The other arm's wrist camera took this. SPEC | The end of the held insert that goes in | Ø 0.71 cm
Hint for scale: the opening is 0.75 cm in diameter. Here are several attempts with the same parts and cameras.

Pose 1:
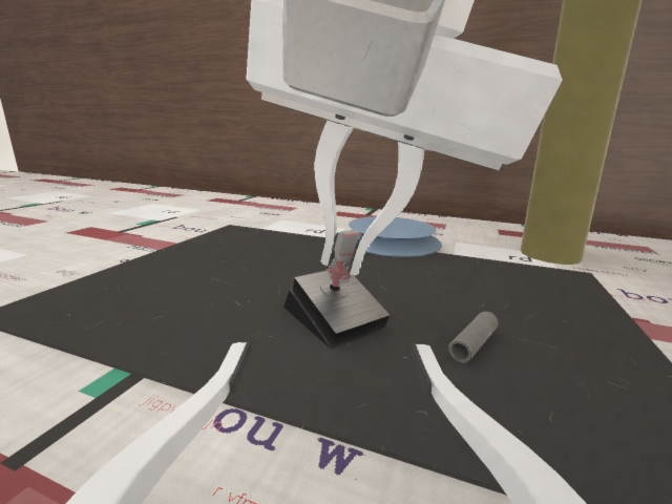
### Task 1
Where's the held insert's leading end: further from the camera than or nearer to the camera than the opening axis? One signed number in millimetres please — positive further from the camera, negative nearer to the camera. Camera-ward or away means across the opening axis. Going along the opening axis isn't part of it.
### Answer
0
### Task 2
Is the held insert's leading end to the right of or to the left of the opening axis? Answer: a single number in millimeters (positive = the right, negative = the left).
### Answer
0
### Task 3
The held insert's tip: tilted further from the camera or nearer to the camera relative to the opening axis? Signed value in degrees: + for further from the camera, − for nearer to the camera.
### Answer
0
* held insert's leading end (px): [335, 283]
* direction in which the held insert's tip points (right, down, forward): [-0.21, 0.81, 0.55]

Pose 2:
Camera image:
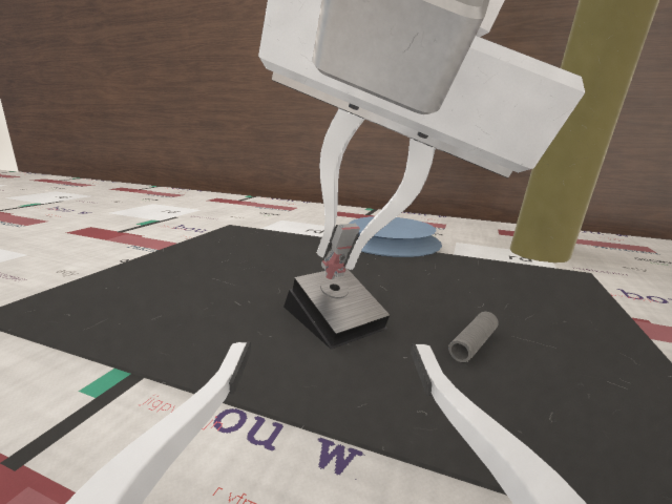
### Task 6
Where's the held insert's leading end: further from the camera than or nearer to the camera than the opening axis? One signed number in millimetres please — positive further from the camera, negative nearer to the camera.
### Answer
-1
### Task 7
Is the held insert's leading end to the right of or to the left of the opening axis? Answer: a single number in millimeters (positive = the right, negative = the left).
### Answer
-5
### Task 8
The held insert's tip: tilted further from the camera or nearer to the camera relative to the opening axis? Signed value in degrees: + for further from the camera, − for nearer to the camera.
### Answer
1
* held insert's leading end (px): [329, 275]
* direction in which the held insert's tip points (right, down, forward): [-0.30, 0.77, 0.56]

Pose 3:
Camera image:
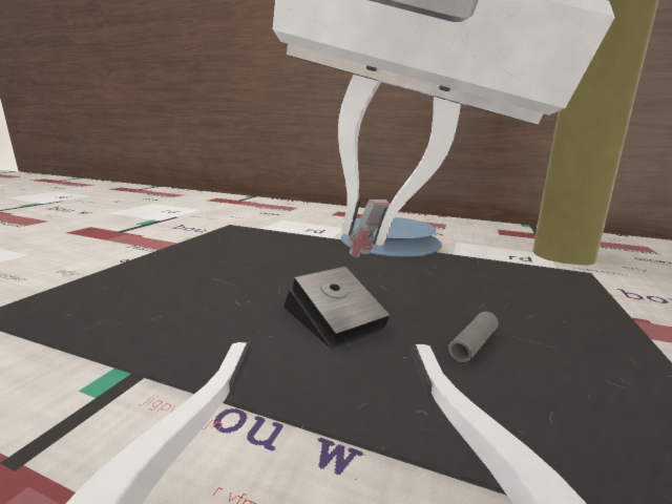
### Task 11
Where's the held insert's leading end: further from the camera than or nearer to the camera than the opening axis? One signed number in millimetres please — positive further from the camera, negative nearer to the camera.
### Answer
6
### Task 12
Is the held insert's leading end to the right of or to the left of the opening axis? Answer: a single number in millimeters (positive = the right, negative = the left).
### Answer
6
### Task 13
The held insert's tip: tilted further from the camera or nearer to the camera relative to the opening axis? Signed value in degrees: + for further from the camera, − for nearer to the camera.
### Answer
1
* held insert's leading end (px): [354, 253]
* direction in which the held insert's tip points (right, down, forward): [-0.35, 0.76, 0.56]

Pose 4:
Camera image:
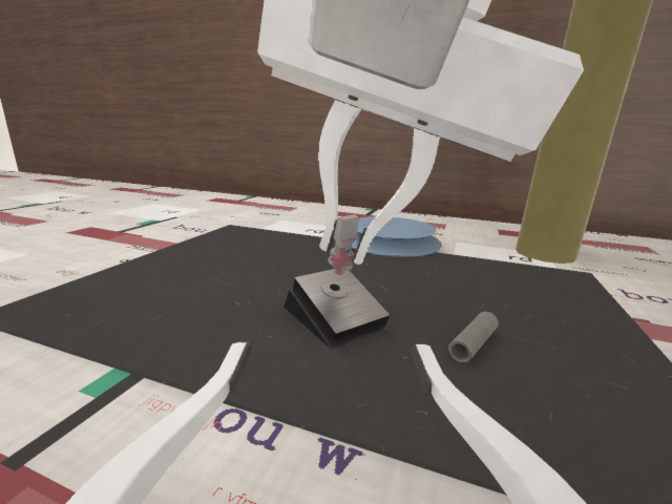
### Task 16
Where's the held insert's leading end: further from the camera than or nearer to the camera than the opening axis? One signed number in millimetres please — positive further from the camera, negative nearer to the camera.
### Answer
2
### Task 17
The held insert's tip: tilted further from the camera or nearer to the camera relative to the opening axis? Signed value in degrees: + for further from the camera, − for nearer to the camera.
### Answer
-1
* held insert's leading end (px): [339, 272]
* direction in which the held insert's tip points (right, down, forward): [-0.14, 0.84, 0.53]

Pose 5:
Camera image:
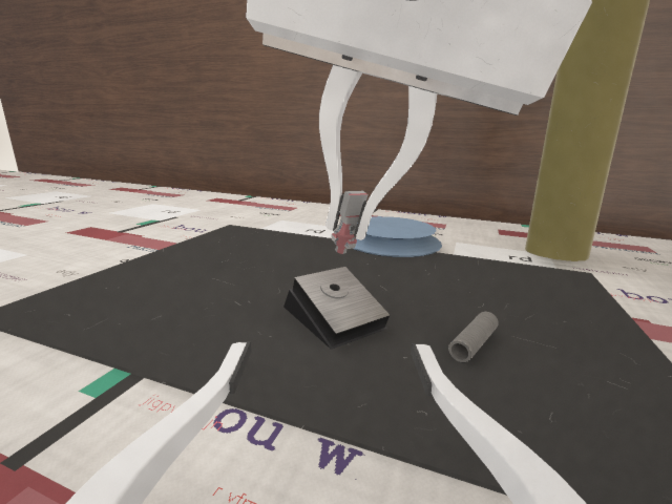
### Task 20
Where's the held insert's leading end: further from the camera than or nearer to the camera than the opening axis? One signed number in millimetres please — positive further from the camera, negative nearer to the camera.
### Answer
2
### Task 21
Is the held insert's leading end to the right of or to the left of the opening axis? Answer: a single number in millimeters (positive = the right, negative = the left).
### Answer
-2
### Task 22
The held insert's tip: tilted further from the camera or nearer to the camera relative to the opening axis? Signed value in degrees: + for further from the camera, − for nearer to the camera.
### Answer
-2
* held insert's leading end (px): [340, 250]
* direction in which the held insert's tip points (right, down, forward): [-0.22, 0.83, 0.51]

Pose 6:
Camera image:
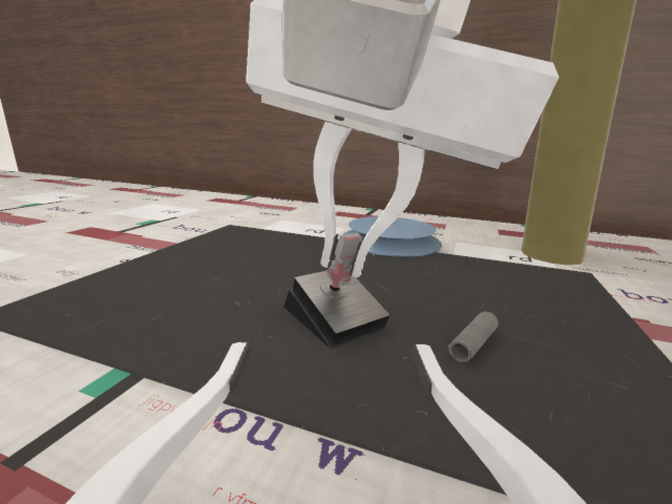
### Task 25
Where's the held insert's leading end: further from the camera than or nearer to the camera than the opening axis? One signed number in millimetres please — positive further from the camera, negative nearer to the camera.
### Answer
0
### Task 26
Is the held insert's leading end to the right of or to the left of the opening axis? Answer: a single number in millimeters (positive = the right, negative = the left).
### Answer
0
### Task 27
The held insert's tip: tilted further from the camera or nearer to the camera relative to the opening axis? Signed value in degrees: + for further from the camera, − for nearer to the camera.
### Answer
3
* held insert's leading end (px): [335, 284]
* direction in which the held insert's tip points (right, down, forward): [-0.23, 0.77, 0.59]

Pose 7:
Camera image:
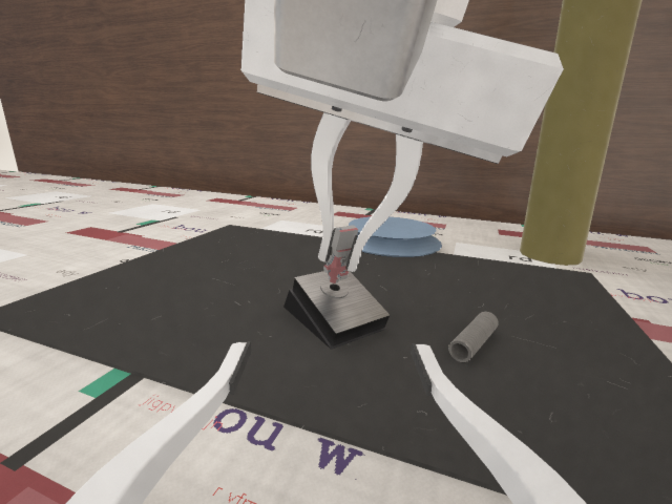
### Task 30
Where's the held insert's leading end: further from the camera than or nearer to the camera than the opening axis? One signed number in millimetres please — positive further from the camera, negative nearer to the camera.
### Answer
-2
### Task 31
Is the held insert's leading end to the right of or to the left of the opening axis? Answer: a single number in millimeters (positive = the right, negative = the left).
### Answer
-2
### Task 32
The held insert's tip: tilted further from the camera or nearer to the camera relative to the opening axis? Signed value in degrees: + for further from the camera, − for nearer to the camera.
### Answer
0
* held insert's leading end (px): [333, 280]
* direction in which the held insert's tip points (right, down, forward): [-0.21, 0.81, 0.55]

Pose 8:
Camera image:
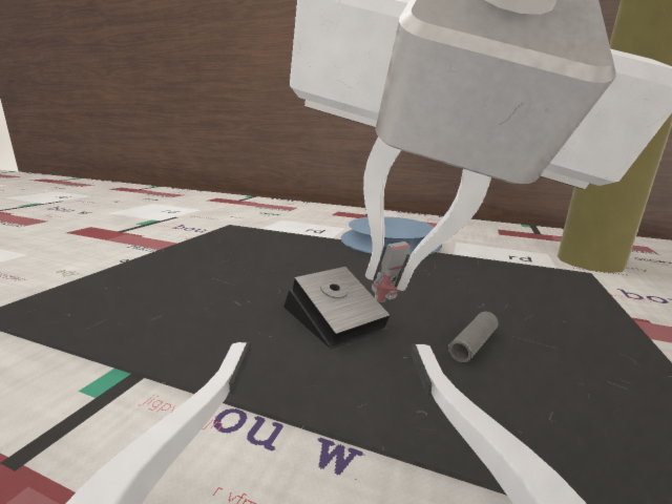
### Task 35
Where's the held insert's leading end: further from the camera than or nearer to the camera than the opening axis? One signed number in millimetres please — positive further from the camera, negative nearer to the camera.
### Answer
-11
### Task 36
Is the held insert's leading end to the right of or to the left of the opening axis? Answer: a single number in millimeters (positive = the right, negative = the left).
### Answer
30
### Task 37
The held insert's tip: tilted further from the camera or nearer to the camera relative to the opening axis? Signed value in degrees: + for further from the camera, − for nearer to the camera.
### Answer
0
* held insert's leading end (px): [380, 298]
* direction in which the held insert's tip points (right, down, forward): [-0.20, 0.82, 0.54]
